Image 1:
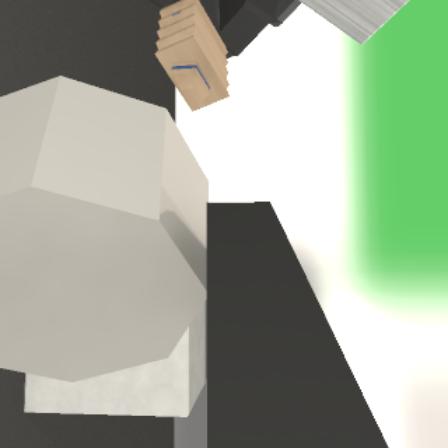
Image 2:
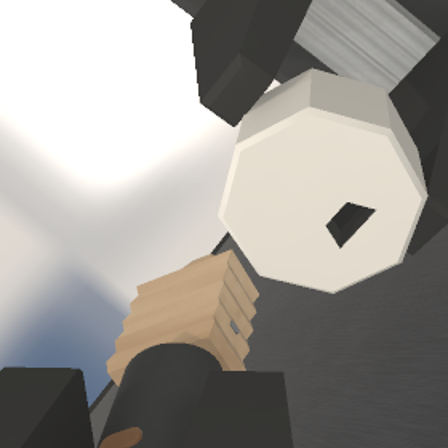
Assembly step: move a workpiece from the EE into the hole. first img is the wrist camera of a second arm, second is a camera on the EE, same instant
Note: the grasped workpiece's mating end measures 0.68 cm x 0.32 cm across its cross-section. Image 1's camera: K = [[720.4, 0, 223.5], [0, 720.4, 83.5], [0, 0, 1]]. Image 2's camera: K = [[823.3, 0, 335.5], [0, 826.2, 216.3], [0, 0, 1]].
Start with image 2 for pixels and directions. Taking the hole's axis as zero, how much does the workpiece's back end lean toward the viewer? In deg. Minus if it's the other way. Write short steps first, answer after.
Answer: If it were straight, the workpiece would be seen about 33° from end-on
It's seen about 35° from end-on
Its back end leans 35 - 33 = 2° away from the viewer, so its tip points toward the viewer
So: -2

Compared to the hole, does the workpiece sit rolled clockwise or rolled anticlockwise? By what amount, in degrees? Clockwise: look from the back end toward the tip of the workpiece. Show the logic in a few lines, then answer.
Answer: Across its tip, its midline runs from (191, 268) to (220, 257)
Matched to the hole, that would run from (197, 273) to (215, 252)
So it's rolled about 27° clockwise
So: Clockwise, 27°

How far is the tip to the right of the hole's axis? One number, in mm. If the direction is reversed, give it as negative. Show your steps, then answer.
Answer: Tip at (206, 262), hole at (347, 221)
Gap along the axis ≈ 20.3 mm
Pushed straight in, it lands at (226, 182)
Its miss has a component of 123.9 px to the left
Scale that way ≈ 7.42 px/mm
Offset = 123.9 / 7.42 = 16.7 mm
So: -16.7

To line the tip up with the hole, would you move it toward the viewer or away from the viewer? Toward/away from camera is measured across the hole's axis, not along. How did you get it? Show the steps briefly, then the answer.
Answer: Image 2: tip at (206, 262), hole at (347, 221)
Image 1: tip at (192, 97), hole at (41, 172)
Let g be the gap along the axis, d the offset away from image 2's camera, and s the offset to the right in image 2
s ≈ -16.7 mm
In image 2 it looks 4.1 mm out along the axis: 0.49 g + 0.86 d + 0.13 s = 4.1
In image 1 it looks 14.4 mm out along the axis: 0.71 g - 0.68 d + 0.17 s = 14.4
Solving: g = 20.2 mm, d = -4.2 mm
So: Away
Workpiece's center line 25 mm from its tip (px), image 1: (194, 9)
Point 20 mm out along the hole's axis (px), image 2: (349, 306)
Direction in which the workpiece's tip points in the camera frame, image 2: [0.02, -0.50, 0.86]
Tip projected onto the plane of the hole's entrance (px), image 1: (190, 205)
